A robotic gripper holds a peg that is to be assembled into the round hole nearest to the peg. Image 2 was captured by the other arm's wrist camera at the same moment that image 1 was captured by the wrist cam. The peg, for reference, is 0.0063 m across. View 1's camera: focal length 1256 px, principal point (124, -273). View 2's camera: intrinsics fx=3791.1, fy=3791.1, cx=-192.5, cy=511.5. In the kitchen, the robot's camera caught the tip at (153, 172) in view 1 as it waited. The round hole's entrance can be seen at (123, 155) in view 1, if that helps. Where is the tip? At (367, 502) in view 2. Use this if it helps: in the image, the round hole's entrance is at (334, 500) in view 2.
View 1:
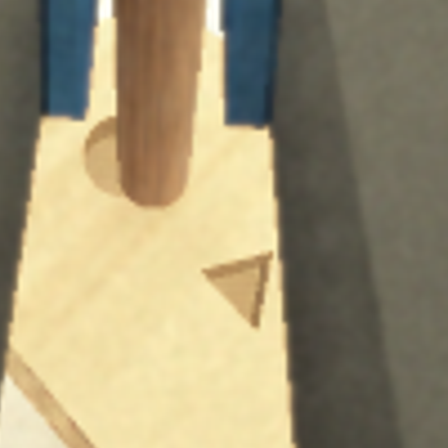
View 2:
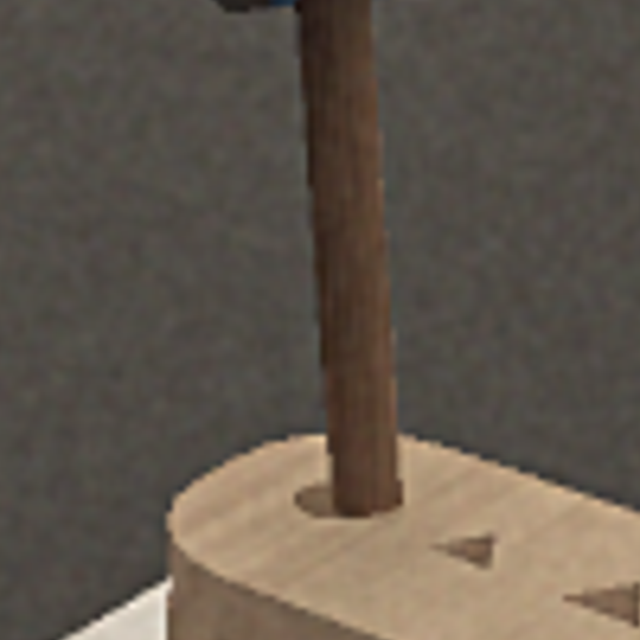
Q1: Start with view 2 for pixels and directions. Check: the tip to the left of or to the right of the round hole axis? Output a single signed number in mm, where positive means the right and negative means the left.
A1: 2.9
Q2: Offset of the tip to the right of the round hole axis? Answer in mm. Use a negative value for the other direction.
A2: 2.9
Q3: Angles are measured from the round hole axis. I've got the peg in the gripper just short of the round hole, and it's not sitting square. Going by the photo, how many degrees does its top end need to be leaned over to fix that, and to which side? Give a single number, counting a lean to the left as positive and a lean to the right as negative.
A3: -5°
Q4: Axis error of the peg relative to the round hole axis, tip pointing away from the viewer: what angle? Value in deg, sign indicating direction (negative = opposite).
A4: -3
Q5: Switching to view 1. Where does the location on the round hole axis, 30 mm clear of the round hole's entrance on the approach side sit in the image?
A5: (149, 39)
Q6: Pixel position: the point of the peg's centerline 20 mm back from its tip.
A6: (156, 85)
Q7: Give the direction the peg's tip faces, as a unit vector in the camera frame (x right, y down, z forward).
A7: [0.01, 0.61, 0.79]
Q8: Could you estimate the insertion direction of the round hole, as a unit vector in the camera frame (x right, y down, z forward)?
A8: [-0.06, 0.55, 0.83]
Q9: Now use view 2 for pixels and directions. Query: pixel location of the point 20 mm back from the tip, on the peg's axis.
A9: (352, 293)
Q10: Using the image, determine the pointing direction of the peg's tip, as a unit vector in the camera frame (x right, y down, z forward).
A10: [0.12, 0.91, 0.40]
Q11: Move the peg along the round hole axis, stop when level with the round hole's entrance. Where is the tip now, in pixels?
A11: (367, 507)
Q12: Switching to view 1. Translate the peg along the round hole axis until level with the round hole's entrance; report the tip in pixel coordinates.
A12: (153, 174)
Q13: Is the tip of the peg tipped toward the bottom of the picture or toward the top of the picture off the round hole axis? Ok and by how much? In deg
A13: 4 degrees down
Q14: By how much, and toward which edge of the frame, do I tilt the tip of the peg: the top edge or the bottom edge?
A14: 4° toward the top edge
